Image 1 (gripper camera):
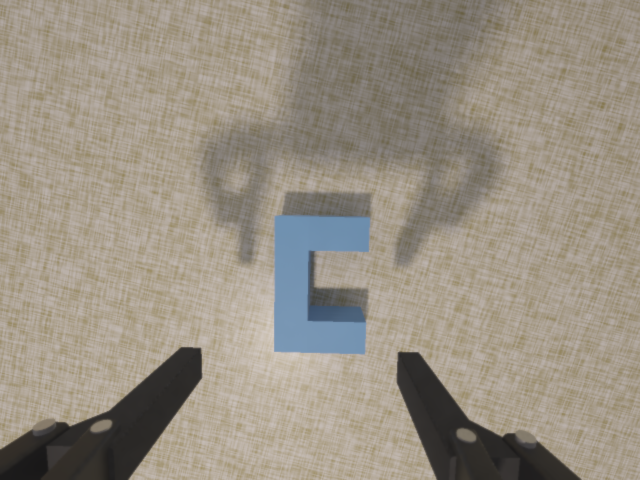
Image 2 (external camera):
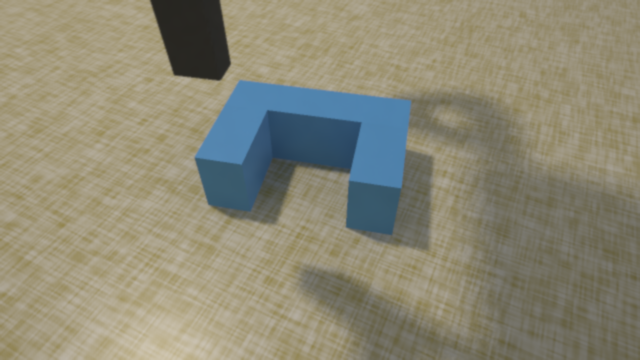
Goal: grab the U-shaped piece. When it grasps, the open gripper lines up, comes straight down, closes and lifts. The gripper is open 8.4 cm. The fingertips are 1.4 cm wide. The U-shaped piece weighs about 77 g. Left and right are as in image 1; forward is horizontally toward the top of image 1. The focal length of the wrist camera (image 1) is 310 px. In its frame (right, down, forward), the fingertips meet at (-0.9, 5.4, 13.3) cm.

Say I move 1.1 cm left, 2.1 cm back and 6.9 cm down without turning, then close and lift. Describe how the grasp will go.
A finger hits the U-shaped piece on the way in.

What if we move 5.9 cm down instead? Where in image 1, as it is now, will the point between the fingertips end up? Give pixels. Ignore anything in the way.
(307, 317)

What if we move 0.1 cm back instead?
(299, 366)

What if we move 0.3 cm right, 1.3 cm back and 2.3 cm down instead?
(308, 366)

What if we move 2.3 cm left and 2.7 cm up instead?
(225, 405)
